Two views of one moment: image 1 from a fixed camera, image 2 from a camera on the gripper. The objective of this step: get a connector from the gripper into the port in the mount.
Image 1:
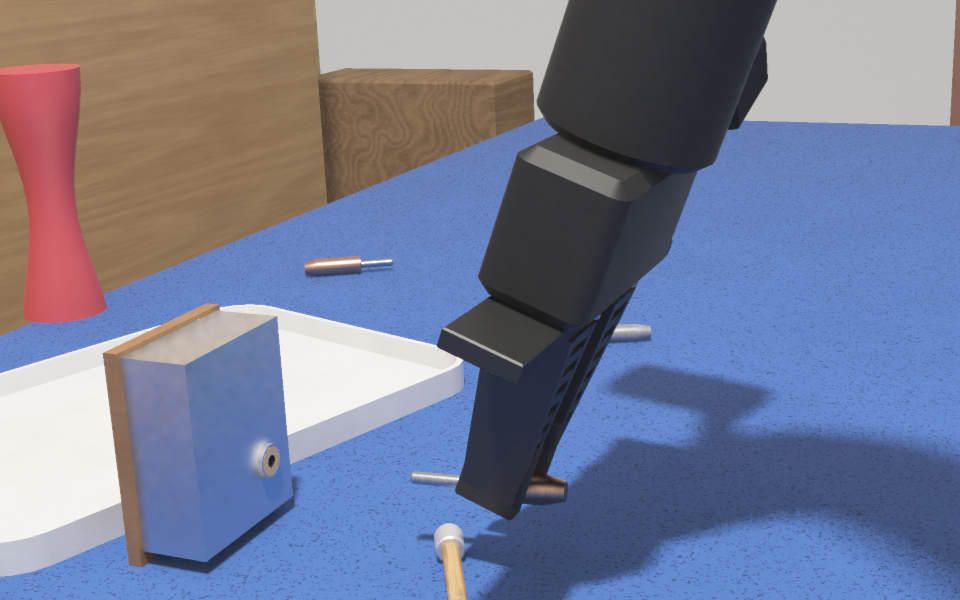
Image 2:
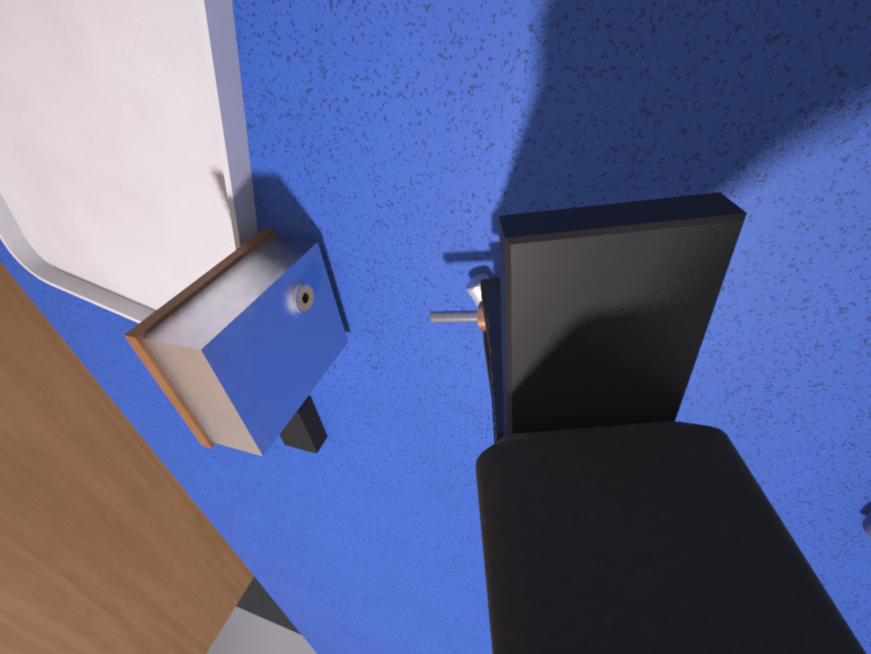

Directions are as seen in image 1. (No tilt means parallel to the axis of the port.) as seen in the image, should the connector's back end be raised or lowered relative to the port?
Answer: it should be lowered.

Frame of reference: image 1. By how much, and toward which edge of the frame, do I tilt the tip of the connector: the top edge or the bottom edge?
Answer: 2° toward the top edge

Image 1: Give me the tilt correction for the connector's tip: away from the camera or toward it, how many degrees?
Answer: Away from the camera, 9°

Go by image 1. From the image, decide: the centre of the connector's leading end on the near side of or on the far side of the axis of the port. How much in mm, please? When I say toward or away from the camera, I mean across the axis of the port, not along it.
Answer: Near side, 0.5 mm

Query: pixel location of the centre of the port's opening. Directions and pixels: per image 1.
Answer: [271, 461]

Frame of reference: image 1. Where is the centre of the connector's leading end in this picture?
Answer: [412, 477]

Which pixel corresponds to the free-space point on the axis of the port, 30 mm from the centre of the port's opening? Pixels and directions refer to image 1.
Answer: [352, 472]

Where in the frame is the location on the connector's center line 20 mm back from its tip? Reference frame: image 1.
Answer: [474, 483]

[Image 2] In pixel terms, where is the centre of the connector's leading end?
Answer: [431, 317]

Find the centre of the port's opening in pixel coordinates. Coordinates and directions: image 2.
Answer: [305, 298]

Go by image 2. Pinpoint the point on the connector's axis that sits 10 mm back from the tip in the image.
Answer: [458, 316]

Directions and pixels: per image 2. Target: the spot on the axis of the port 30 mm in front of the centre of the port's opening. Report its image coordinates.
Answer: [376, 307]

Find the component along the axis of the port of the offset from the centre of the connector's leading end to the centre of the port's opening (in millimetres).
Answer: 51.3 mm

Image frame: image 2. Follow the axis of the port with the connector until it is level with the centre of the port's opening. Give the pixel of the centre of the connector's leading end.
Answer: [303, 299]

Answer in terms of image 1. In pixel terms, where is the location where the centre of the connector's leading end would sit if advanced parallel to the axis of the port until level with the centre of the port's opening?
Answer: [271, 457]
